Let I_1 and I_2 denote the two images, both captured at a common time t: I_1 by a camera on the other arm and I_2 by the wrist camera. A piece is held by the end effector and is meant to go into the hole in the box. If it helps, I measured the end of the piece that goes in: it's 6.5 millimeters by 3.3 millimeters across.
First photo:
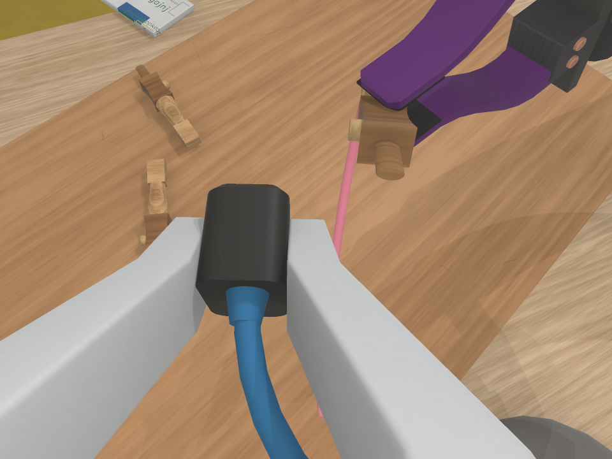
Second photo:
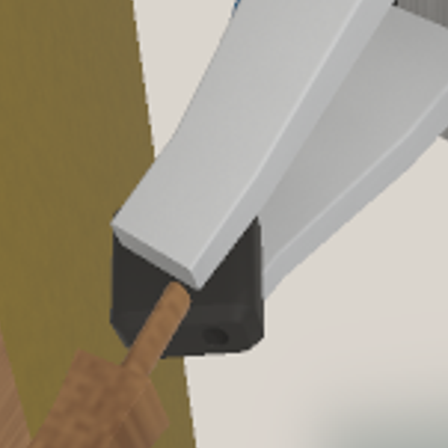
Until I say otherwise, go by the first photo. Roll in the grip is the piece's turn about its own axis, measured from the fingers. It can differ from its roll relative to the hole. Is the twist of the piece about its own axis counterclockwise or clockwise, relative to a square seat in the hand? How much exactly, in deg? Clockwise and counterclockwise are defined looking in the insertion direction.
Counterclockwise, 15°
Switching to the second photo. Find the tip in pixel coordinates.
[179, 294]
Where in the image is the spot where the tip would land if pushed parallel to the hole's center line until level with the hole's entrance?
[180, 251]
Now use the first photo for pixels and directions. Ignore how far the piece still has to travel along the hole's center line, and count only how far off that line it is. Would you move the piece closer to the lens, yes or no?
Yes
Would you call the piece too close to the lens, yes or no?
No
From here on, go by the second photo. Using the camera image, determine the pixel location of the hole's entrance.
[215, 337]
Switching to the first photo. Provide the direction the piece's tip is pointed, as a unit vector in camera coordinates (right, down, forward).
[-0.09, 0.58, -0.81]
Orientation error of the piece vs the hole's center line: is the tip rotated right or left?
Left
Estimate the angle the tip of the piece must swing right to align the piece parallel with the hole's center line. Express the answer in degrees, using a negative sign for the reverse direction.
4
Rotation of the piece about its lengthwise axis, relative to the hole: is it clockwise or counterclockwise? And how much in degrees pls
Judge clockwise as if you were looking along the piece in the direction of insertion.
0°
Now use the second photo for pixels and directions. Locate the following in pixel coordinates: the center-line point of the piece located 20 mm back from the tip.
[107, 416]
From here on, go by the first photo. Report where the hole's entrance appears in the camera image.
[254, 197]
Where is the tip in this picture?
[390, 174]
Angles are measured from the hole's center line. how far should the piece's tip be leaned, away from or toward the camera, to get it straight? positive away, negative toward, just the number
+28°
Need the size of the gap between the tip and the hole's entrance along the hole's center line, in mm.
6.6 mm
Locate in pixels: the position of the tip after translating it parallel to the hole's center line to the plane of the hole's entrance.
[392, 199]
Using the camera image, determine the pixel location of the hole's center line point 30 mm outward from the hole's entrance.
[262, 95]
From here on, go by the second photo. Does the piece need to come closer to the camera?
No.
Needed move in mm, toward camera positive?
-29.8 mm
